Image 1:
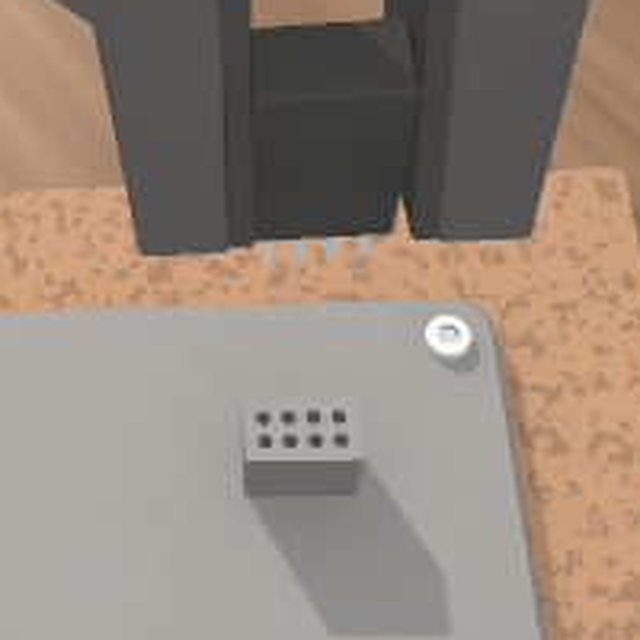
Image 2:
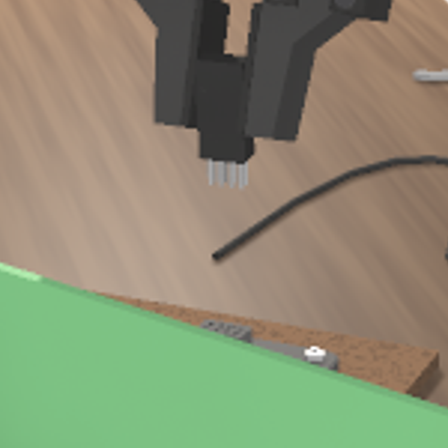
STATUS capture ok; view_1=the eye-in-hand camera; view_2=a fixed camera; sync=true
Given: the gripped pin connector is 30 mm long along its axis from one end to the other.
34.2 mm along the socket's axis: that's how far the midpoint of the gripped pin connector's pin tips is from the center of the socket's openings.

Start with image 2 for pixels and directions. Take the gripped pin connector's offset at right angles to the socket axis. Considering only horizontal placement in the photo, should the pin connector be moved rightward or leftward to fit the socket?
It should be moved leftward.

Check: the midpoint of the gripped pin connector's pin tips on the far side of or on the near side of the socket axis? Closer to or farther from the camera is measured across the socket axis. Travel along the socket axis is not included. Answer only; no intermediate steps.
Far side

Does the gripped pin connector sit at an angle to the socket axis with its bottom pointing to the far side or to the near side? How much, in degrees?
Far side, 4 degrees

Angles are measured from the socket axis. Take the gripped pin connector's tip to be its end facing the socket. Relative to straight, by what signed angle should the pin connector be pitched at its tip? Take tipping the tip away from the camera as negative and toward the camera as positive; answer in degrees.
+4°

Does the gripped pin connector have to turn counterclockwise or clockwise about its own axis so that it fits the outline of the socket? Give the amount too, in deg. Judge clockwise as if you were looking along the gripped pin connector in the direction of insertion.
Clockwise, 1 degree

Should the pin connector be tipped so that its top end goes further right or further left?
right

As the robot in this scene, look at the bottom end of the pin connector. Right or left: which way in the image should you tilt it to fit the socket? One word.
left
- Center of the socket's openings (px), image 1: (302, 429)
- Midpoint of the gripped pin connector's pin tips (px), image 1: (314, 239)
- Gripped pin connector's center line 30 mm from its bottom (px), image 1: (332, 59)
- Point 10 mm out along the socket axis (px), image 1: (306, 390)
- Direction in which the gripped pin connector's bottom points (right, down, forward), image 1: [0.15, 0.48, 0.87]
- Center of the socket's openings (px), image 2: (223, 328)
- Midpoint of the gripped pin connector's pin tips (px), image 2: (228, 184)
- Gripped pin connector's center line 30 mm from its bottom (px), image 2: (222, 58)
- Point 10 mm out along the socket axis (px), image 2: (223, 288)
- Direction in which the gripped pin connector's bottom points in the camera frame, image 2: [0.03, 0.84, 0.54]
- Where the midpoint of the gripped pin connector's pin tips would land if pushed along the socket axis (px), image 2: (228, 322)
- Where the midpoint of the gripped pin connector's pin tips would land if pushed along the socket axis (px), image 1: (297, 398)
